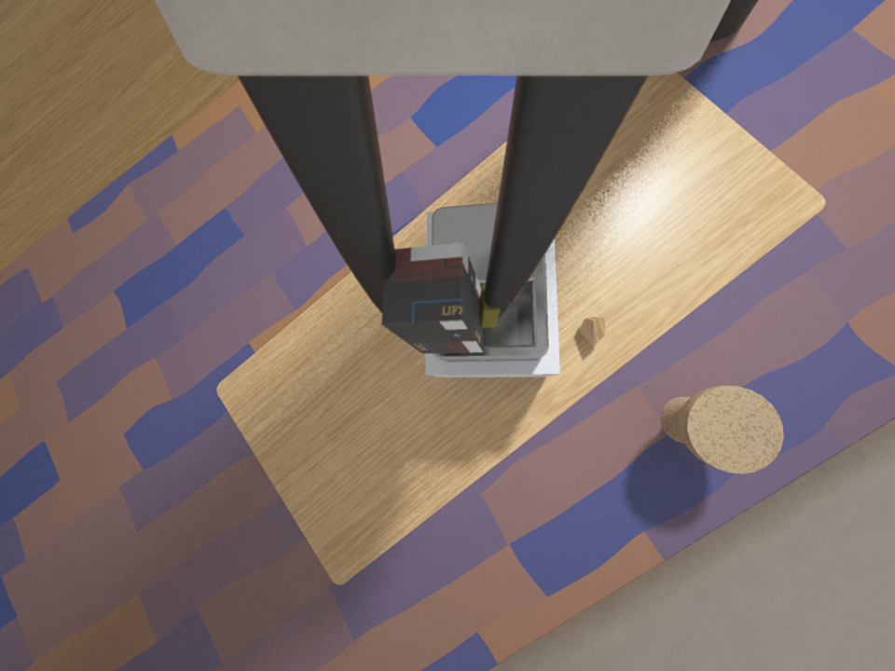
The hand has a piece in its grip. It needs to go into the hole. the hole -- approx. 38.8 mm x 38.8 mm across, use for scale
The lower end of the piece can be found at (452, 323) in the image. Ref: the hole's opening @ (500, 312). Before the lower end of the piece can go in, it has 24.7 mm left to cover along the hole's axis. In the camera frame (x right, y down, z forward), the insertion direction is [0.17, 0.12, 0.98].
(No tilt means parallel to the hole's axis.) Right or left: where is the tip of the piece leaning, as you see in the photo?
right
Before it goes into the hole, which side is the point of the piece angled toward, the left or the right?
It's angled toward the right.
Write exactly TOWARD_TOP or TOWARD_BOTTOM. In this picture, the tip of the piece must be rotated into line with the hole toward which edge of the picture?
TOWARD_TOP
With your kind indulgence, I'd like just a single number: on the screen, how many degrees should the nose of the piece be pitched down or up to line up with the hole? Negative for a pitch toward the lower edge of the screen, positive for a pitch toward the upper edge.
+7°
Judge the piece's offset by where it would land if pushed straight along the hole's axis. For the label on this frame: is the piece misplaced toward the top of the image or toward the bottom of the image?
Bottom
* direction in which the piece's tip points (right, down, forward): [0.24, 0.25, 0.94]
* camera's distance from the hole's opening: 22.9 cm
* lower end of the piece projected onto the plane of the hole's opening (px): (458, 330)
